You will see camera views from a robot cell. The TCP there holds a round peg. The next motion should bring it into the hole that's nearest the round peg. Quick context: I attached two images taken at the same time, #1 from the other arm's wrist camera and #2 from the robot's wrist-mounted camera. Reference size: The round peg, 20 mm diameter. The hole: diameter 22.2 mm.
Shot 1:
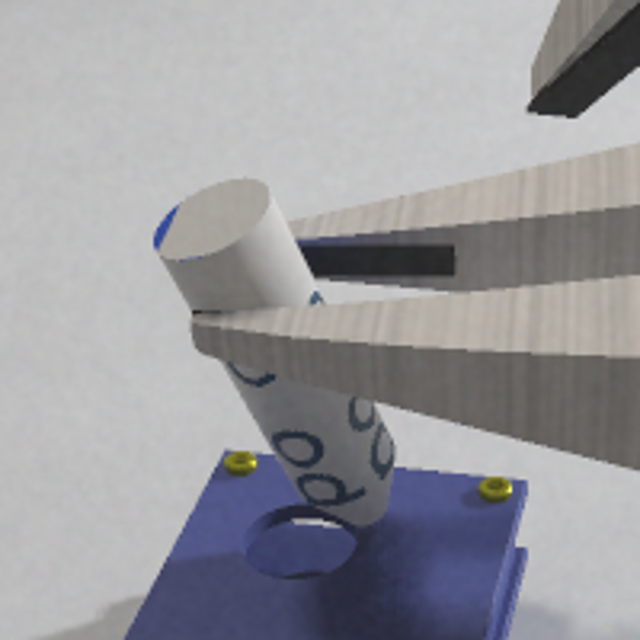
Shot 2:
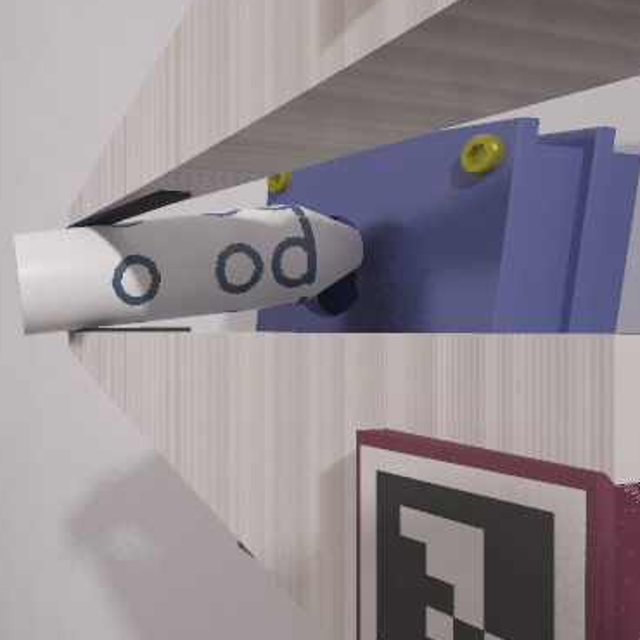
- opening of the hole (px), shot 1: x=299, y=540
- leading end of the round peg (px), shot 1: x=368, y=510
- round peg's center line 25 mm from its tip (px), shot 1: x=316, y=414
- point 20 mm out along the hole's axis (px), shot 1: x=288, y=456
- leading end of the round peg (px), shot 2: x=353, y=248
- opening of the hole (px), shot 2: x=328, y=266
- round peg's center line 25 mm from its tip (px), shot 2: x=228, y=262
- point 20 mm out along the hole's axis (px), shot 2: x=250, y=264
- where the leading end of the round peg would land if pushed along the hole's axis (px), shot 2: x=376, y=249
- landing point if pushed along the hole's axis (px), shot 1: x=370, y=534
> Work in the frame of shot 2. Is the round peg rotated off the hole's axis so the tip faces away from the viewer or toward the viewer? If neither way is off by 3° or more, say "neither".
toward
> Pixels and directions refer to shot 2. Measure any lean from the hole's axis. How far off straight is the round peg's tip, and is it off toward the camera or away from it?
16°, toward the camera
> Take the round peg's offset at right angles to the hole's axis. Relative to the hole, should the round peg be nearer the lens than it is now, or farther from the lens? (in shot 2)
Farther
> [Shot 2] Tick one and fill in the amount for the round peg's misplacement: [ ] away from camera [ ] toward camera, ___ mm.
Toward camera, 12.9 mm
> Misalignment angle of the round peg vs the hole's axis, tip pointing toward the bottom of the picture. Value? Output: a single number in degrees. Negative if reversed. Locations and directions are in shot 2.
-8
